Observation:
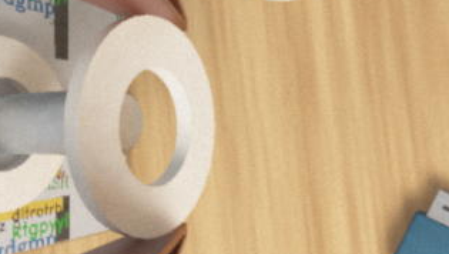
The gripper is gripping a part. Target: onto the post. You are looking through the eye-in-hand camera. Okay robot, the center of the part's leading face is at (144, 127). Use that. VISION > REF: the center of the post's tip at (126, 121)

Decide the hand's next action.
It's lined up and straight, so guide it straight on.
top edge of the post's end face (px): (125, 94)
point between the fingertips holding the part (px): (172, 127)
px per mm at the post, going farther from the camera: 2.6
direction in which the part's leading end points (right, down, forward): [-0.83, 0.00, 0.55]
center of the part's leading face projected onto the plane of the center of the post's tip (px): (130, 127)
